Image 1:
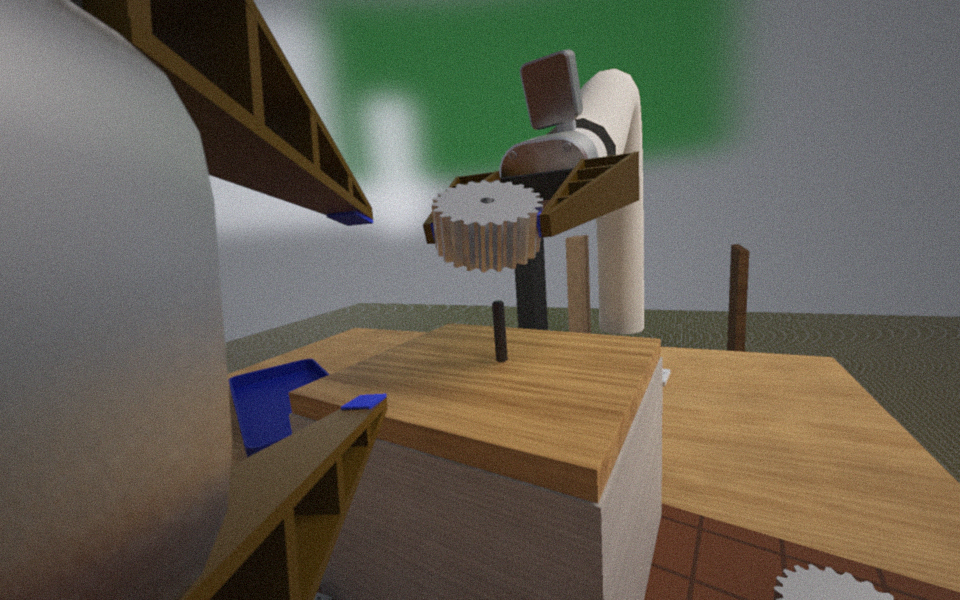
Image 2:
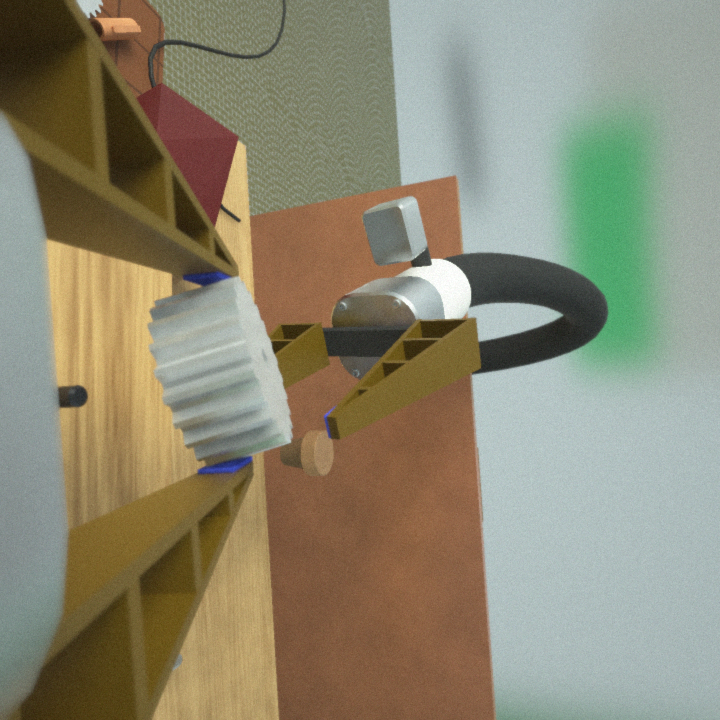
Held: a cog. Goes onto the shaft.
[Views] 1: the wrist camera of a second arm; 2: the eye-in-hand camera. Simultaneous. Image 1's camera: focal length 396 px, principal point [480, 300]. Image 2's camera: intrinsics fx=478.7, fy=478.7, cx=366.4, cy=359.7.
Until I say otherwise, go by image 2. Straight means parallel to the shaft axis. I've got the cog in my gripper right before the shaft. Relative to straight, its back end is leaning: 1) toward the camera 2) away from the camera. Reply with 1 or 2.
2
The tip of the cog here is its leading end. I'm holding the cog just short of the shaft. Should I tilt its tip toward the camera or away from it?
Away from the camera.
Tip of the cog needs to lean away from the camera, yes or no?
Yes
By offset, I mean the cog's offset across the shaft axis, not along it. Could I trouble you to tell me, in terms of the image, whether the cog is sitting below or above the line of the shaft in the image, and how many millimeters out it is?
Above, 1.7 mm
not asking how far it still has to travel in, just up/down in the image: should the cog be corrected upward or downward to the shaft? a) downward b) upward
a
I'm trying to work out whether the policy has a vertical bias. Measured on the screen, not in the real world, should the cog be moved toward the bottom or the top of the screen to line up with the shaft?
Bottom
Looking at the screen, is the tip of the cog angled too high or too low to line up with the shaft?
Too low
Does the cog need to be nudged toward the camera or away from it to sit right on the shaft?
Toward it
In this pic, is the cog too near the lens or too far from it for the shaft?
Too far
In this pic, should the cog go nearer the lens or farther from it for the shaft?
Nearer
